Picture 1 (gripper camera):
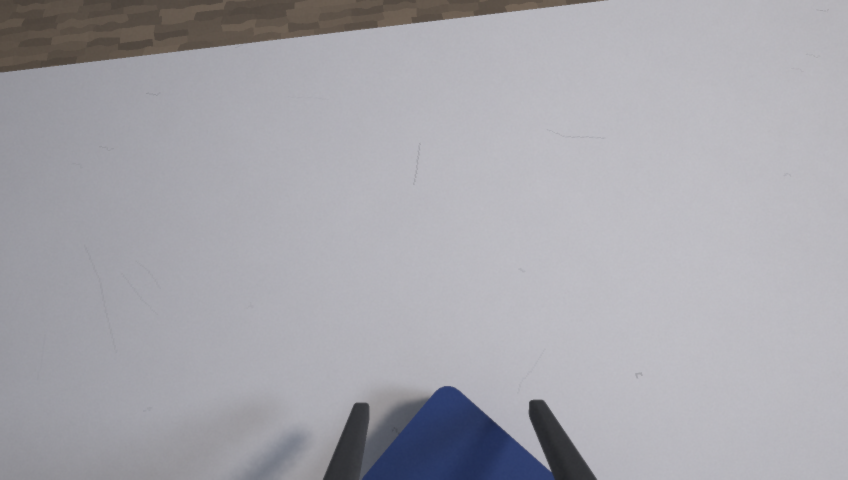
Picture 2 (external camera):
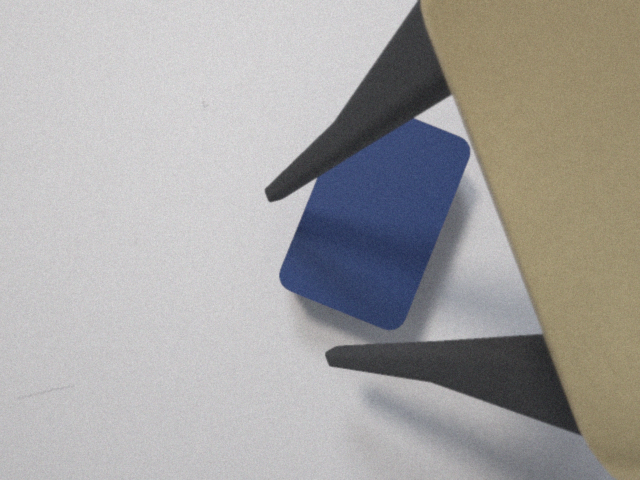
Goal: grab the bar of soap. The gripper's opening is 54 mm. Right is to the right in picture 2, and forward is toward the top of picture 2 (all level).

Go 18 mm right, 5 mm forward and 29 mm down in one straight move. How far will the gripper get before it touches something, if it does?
About 15 mm
